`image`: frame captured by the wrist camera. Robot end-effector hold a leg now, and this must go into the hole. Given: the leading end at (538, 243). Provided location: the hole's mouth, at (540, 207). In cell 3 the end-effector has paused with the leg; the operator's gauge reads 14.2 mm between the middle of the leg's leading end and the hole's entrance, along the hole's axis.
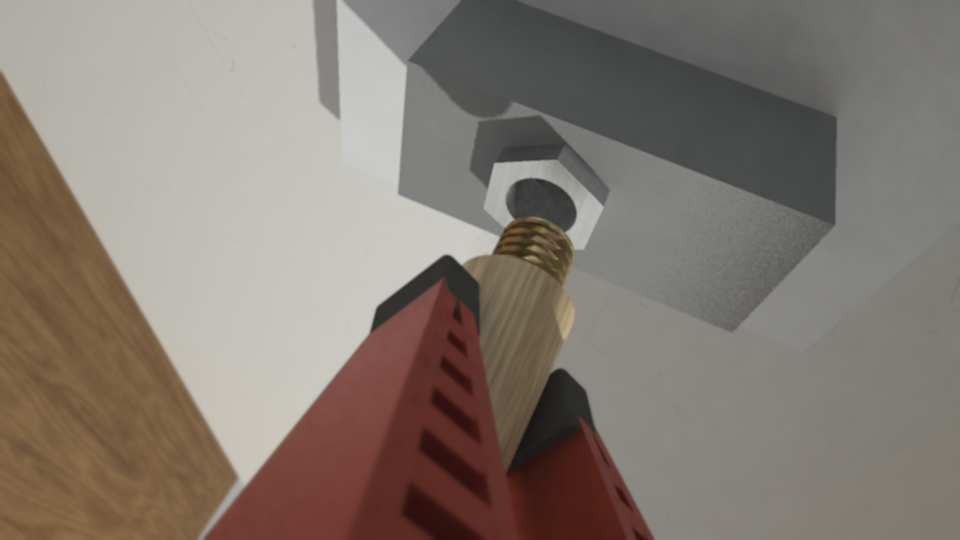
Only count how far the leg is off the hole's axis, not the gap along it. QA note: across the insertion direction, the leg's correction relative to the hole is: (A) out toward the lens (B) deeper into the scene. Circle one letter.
B

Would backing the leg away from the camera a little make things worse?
No
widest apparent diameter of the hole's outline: 75 px
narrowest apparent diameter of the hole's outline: 53 px
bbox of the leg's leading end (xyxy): [505, 217, 572, 268]
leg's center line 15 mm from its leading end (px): (514, 297)
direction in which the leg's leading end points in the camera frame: [0.37, -0.70, 0.61]
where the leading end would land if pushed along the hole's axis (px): (558, 200)
